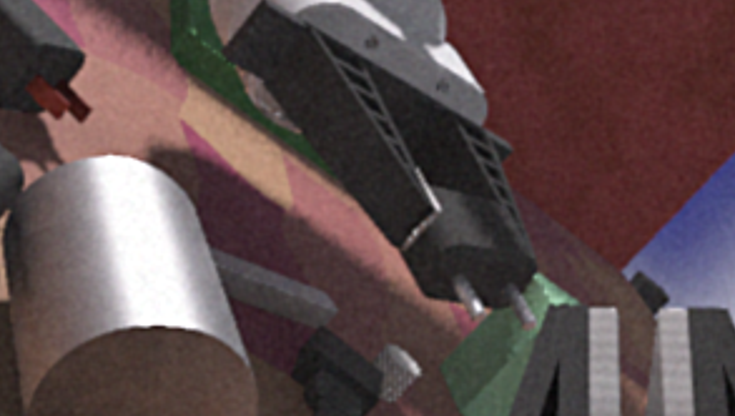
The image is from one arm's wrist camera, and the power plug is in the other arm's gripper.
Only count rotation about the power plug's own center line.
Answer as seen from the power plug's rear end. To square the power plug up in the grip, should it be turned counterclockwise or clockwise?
Counterclockwise
